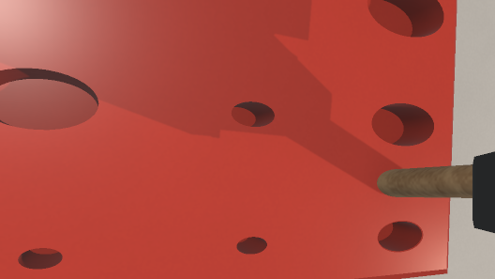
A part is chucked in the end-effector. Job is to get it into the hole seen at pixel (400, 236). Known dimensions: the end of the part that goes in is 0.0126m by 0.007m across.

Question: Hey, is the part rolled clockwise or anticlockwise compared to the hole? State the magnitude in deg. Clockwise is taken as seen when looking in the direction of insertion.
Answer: 1° clockwise

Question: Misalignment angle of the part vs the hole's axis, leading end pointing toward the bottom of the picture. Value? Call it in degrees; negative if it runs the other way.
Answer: 5

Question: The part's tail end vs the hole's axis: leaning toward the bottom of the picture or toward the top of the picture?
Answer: Up

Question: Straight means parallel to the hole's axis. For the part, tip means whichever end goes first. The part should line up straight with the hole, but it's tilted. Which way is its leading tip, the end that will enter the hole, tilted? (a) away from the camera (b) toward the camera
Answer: b

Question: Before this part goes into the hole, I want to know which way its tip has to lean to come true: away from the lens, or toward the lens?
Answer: Away from the lens

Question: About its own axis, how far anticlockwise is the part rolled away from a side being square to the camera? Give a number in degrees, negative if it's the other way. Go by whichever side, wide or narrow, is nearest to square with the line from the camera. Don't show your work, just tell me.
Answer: -2

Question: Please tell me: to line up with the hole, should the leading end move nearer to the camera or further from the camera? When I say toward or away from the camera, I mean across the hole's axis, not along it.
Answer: Further

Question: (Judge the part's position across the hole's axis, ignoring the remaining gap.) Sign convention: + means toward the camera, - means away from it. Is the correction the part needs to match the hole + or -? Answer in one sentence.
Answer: The correction is -.
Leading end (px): [397, 183]
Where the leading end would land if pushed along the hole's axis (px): [395, 183]
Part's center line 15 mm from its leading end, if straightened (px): [431, 186]
